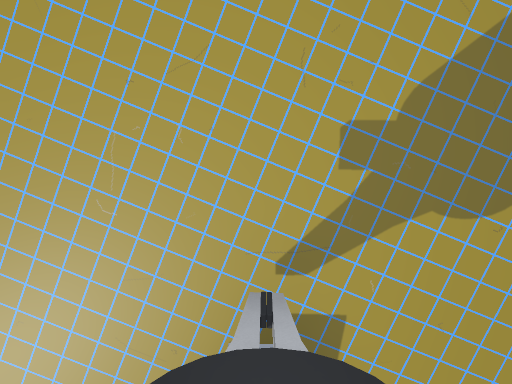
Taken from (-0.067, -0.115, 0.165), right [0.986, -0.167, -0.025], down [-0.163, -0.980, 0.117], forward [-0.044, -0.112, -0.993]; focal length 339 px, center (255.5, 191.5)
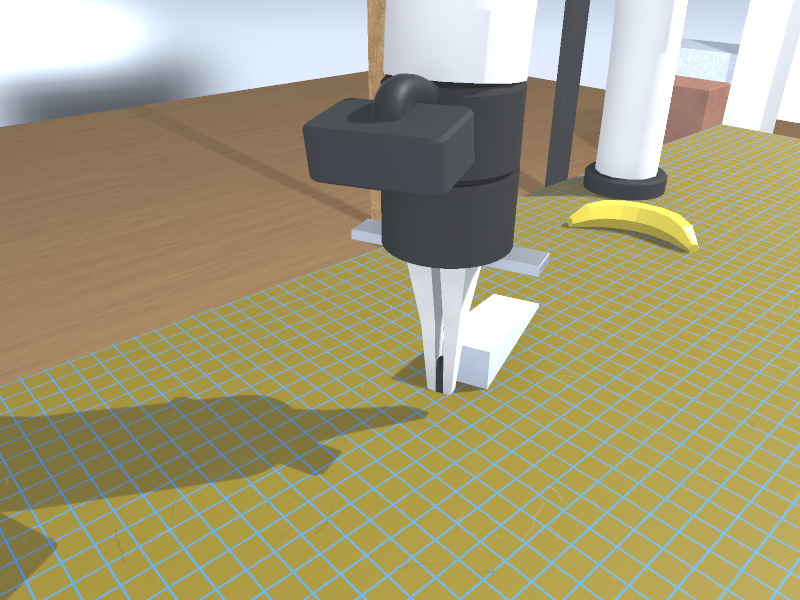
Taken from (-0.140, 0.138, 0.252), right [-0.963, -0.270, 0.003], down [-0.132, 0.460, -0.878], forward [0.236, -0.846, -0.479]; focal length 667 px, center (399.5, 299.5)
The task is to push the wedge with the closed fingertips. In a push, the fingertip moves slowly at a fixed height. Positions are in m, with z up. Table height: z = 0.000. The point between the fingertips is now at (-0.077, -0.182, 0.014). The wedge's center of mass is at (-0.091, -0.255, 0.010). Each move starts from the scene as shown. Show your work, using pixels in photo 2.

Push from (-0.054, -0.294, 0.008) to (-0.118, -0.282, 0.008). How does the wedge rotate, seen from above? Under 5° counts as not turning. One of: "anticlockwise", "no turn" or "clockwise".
Center of mass: (483, 337)
Path: (443, 305) to (527, 325)
Looking along the push, its line passes 0.032 m left of the center of mass.
Pushing on the left turns it clockwise.
Answer: clockwise

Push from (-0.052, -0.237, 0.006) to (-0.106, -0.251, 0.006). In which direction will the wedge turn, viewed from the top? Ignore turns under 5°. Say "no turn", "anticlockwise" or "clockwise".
Center of mass: (483, 337)
Path: (421, 346) to (504, 347)
Looking along the push, its line passes 0.008 m right of the center of mass.
Pushing on the right turns it counterclockwise.
Answer: anticlockwise

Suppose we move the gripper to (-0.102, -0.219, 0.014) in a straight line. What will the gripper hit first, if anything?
Path of the gripper's tip: (441, 390) to (493, 362)
Height above the table: 0.014 m to 0.014 m
After 0.031 m, a finger hits the wedge at (477, 348).
Answer: The wedge
